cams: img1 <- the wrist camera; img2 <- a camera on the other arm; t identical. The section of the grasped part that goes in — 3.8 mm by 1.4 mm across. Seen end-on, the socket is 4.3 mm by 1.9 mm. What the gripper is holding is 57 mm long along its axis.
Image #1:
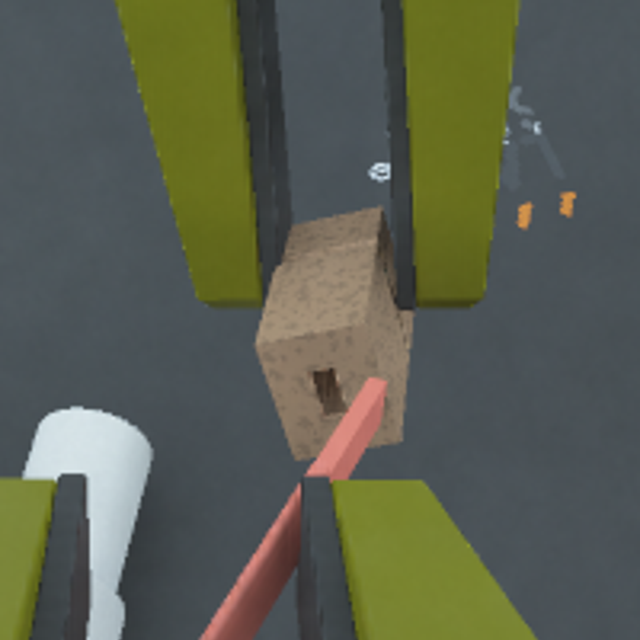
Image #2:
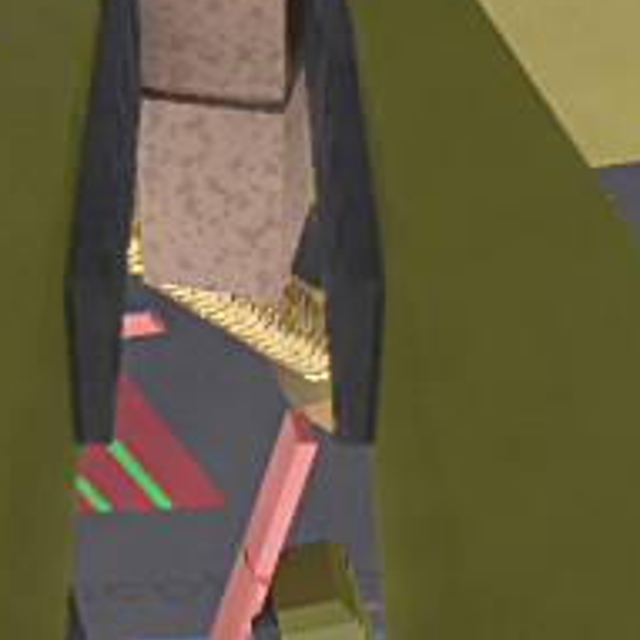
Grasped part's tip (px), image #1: (375, 399)
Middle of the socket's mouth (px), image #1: (328, 394)
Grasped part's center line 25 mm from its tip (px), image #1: (258, 589)
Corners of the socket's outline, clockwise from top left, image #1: (310, 374), (332, 370), (346, 413), (324, 417)
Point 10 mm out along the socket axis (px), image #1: (316, 460)
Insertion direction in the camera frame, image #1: [0.15, -0.62, 0.77]
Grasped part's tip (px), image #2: (302, 426)
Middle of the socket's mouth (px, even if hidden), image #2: (229, 239)
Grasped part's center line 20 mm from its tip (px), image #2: (238, 613)
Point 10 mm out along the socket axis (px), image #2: (230, 348)
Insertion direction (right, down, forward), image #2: [0.00, -0.88, -0.47]
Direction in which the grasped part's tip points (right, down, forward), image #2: [0.22, -0.88, -0.43]
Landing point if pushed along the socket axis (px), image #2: (306, 299)
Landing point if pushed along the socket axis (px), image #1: (385, 324)
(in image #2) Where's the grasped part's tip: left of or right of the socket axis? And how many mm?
Right, 5.2 mm
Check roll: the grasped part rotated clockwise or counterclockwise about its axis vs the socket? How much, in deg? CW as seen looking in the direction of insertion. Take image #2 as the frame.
Clockwise, 22°
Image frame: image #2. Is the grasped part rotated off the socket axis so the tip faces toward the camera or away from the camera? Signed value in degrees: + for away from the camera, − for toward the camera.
3
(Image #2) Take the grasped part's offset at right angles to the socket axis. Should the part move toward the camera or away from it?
away
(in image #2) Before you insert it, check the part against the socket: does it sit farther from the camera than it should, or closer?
Closer
